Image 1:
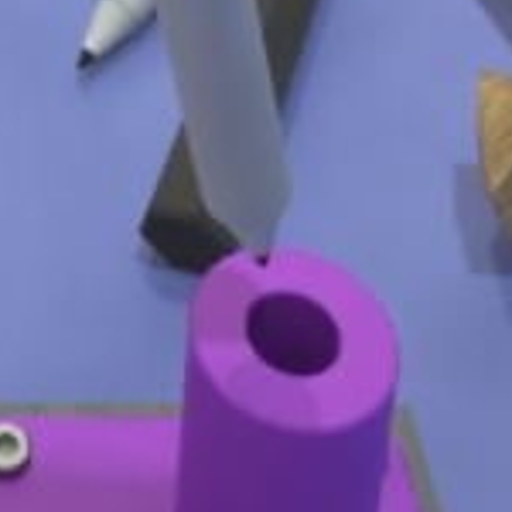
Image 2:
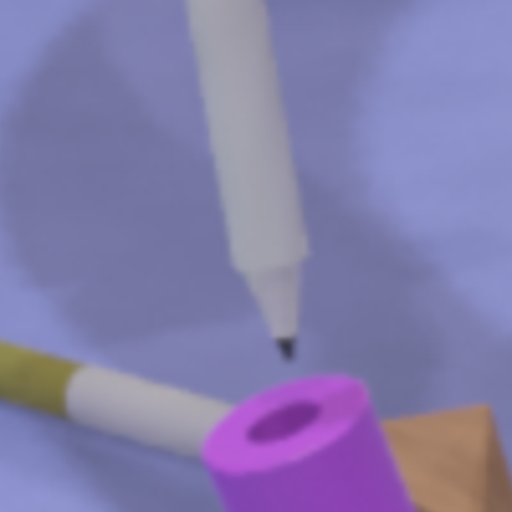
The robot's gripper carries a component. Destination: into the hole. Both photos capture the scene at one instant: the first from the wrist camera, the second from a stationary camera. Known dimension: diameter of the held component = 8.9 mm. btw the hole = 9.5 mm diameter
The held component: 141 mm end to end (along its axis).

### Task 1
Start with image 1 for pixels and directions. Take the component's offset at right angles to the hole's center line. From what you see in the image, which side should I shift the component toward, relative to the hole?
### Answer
The right
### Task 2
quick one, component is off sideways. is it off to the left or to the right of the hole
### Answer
to the left
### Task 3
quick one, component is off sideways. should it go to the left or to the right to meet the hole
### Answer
to the right
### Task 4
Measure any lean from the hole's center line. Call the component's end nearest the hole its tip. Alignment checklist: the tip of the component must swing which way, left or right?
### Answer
left
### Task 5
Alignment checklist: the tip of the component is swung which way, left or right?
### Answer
right
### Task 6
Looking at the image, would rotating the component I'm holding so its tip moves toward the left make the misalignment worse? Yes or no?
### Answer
No
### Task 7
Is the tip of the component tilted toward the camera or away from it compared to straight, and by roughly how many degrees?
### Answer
Away from the camera, 11°
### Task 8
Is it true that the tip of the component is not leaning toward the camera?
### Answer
Yes
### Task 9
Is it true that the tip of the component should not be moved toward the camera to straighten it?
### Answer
No
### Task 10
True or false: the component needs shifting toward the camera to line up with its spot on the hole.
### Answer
True
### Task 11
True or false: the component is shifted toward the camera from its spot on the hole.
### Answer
False
